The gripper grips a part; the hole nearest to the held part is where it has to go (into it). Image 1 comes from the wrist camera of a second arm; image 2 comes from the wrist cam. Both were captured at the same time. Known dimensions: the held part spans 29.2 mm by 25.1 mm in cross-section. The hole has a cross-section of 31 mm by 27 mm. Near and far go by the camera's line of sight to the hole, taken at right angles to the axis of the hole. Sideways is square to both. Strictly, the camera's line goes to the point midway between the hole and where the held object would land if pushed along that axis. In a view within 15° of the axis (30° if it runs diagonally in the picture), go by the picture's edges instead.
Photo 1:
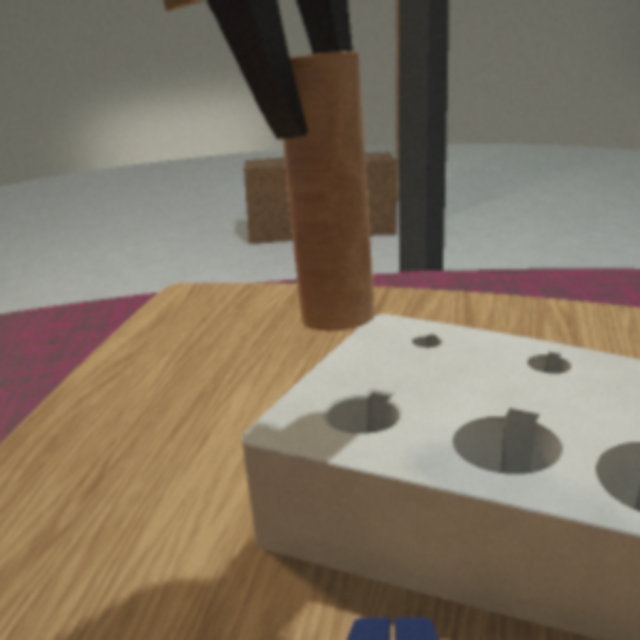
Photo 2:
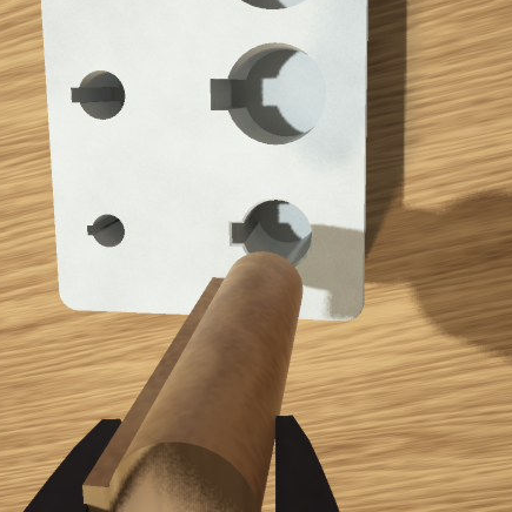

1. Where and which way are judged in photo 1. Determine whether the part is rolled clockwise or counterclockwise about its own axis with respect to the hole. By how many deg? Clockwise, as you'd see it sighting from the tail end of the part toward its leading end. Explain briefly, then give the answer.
Across its leading end, its midline runs from [306, 313] to [371, 320]
Matched to the hole, that would run from [305, 313] to [372, 320]
So it's rolled about 1° clockwise
Answer: clockwise, 1°
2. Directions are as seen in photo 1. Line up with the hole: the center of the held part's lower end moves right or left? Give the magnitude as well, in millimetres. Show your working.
Leading end at [338, 316], hole at [362, 413]
Gap along the axis ≈ 36.5 mm
Pushed straight in, it lands at [342, 410]
Its miss has a component of 20.7 px left
Scale that way ≈ 2.78 px/mm
Offset = 20.7 / 2.78 = 7.4 mm
Answer: right, 7.4 mm
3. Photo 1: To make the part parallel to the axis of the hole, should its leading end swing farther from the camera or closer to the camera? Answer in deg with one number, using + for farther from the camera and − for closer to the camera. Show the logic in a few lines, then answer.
If it were straight, the part would be seen about 68° from end-on
It's seen about 69° from end-on
Its tail end leans 69 - 68 = 1° farther from the camera, so its leading end points closer to the camera
Answer: 1
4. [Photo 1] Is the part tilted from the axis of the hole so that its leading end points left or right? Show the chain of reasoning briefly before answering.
Leading end at [338, 316]
50 mm back along its center line: [326, 172]
If it were straight, that would be at [333, 172]
The difference has a component of 7.4 px left
At about 3.21 px/mm, that's 7.4 / 3.21 = 2.3 mm
Its tail end leans asin(2.3 / 50) = 3° that way, so its leading end points right
Answer: right
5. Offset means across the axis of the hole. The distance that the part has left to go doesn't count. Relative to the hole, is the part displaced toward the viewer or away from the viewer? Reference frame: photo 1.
Away from the viewer
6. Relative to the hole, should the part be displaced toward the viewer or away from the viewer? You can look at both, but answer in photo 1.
Toward the viewer
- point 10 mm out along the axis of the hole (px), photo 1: [362, 388]
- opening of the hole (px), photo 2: [276, 234]
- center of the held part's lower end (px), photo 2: [263, 289]
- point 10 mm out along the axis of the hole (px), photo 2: [272, 242]
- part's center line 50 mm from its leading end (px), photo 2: [230, 378]
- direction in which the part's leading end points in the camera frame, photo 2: [0.11, -0.18, 0.98]
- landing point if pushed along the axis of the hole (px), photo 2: [278, 254]
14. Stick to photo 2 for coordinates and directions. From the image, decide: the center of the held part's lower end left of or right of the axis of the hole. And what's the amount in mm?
right, 4.0 mm
